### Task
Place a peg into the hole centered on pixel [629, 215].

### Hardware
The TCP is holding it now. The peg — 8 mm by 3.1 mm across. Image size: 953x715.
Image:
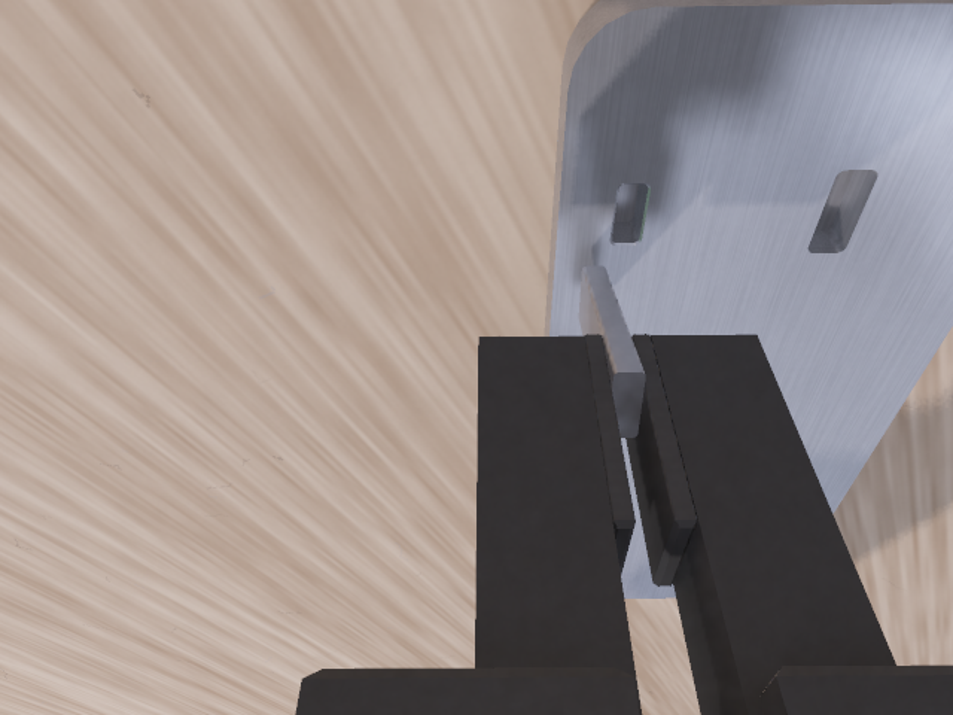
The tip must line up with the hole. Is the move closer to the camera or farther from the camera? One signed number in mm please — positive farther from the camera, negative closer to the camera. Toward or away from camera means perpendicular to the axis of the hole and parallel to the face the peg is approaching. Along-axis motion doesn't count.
-8
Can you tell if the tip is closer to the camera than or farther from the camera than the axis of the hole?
farther
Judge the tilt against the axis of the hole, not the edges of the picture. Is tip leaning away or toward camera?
away
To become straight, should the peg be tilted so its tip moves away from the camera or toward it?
It should be tilted so its tip moves toward the camera.
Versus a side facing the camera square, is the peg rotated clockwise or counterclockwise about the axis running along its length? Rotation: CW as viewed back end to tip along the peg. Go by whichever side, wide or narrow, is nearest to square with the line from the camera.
clockwise
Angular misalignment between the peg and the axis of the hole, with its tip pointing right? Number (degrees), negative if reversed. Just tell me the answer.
-4
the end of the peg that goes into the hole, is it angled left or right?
left
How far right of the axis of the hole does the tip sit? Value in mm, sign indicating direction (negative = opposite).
-7
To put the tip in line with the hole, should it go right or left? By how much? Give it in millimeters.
right, 7 mm
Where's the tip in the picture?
(592, 294)
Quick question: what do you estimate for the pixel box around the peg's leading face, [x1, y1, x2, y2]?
[578, 266, 606, 321]
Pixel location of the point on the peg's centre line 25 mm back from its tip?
(624, 401)
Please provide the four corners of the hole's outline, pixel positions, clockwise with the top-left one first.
(619, 185), (649, 185), (638, 244), (611, 244)
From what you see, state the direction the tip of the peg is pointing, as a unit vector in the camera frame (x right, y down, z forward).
[0.00, -0.54, 0.84]
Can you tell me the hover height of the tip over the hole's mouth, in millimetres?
3 mm
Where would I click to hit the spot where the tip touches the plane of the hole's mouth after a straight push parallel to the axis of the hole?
(589, 279)
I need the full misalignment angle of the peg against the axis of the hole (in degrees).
13 degrees
